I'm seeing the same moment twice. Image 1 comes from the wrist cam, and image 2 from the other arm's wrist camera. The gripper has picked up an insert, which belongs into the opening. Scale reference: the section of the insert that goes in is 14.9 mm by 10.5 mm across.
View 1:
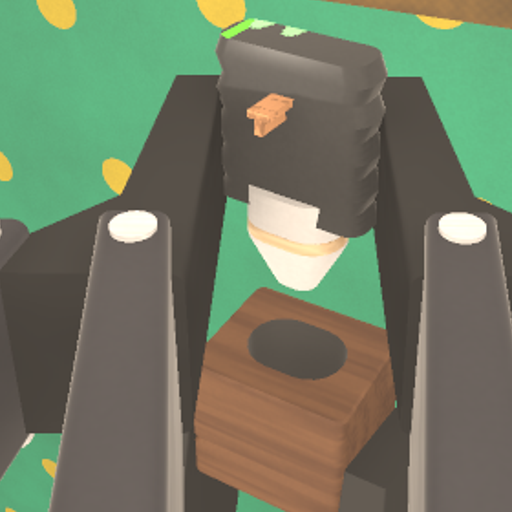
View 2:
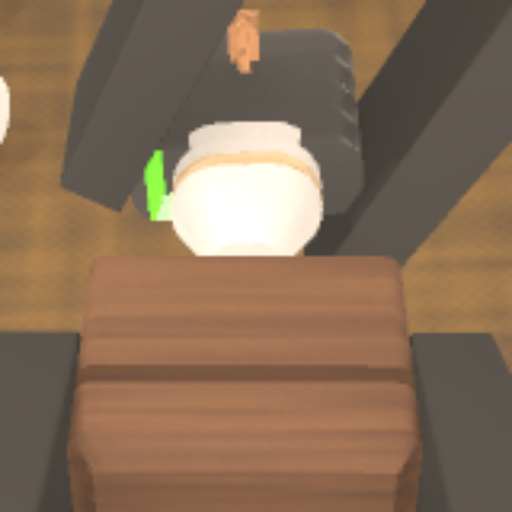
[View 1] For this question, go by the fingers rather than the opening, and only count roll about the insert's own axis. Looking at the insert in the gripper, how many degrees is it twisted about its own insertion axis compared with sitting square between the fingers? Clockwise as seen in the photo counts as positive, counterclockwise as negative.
32°

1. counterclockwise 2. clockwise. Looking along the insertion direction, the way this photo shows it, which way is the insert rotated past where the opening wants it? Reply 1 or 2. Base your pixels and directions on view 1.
2
